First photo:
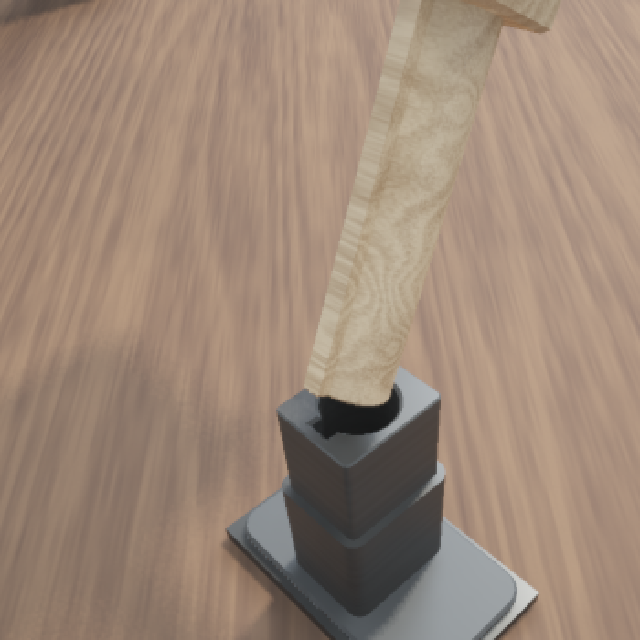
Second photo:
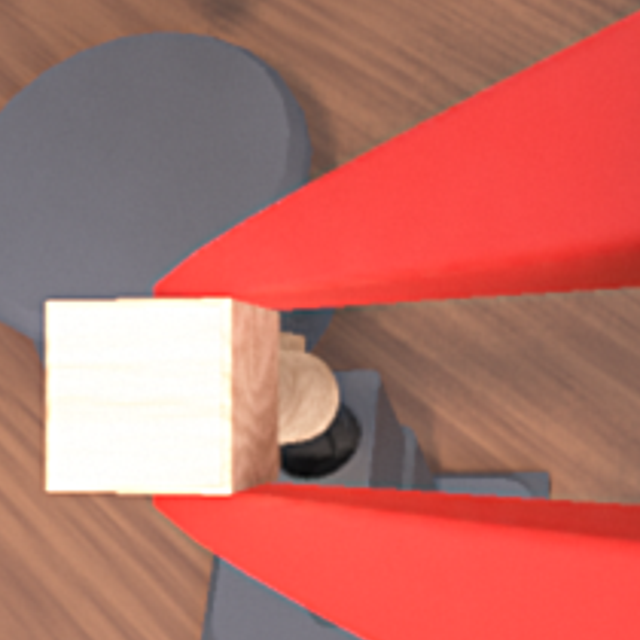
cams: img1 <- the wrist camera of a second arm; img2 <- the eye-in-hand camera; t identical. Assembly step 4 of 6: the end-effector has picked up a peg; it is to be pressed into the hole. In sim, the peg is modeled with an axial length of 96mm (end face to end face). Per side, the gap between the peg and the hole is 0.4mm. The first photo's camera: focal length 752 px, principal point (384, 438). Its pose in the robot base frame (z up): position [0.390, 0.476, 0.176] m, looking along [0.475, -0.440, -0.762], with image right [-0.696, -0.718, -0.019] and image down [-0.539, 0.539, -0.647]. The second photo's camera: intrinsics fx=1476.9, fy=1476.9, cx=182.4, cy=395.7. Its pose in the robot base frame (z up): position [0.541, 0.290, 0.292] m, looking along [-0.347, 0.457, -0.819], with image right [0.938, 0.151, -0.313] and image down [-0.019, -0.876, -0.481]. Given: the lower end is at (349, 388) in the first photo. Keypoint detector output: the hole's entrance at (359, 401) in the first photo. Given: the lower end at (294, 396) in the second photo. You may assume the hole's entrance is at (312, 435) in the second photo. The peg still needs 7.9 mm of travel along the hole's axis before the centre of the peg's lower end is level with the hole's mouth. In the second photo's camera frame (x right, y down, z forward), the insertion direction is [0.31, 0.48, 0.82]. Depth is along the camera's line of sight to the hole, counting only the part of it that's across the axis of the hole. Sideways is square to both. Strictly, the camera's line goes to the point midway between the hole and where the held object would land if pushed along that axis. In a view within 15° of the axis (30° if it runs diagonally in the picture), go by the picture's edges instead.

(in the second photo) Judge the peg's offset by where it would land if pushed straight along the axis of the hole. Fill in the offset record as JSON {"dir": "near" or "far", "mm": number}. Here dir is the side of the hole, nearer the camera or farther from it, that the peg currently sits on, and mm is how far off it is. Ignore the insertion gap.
{"dir": "far", "mm": 4.1}
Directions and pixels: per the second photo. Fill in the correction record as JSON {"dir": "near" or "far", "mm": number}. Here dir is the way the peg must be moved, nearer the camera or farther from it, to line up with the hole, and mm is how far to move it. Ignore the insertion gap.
{"dir": "near", "mm": 4.1}
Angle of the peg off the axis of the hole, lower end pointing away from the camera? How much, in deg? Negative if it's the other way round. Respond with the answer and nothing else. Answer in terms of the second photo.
28
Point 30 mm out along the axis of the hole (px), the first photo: (351, 282)
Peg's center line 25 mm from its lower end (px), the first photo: (384, 262)
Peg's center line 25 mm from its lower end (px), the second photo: (264, 396)
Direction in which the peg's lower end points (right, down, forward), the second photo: [0.27, 0.00, 0.96]
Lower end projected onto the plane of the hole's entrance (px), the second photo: (305, 417)
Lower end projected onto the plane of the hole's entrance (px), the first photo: (351, 416)
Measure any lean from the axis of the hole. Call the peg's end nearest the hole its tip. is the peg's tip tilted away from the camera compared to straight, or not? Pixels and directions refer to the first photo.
no
